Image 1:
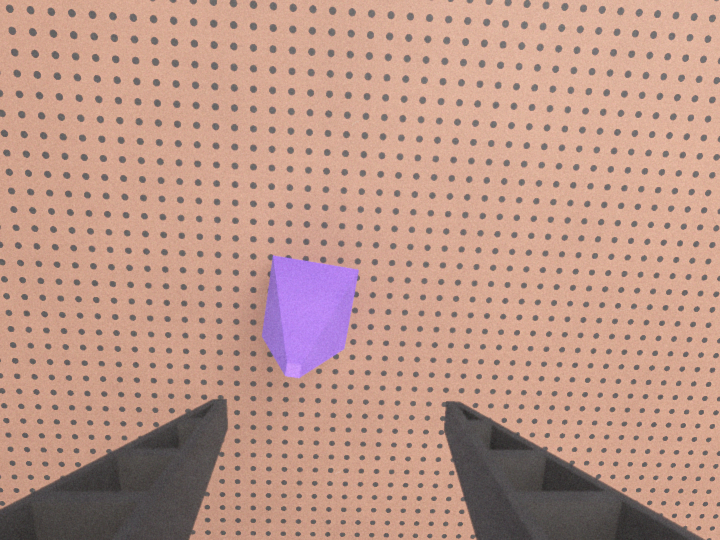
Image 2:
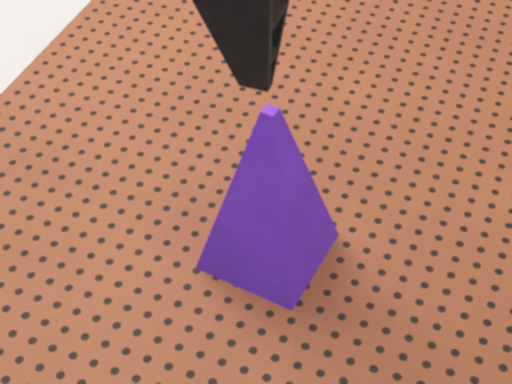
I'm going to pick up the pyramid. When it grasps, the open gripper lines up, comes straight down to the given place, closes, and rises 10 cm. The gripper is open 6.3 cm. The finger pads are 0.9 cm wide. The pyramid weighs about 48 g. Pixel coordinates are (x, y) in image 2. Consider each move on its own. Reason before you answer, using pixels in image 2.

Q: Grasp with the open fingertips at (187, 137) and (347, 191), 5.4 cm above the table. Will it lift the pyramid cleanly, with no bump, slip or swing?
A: Way in: clear.
The fingers overlap it by 2.1 cm from their tips.
Width at the pads: 1.5 cm
Once gripped, the pads press on it about 15° from head-on.
Weight: about 48 g
Center of mass: (268, 216), 0.4 cm horizontally from the middle of where it's gripped
The pads can hold that.
Answer: Yes.

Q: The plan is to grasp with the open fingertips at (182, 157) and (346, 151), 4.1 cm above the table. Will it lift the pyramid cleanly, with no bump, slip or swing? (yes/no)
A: Way in: clear.
The fingers overlap it by 1.5 cm from their tips.
They meet a corner or a slope.
That's too steep for friction to hold.
Answer: no
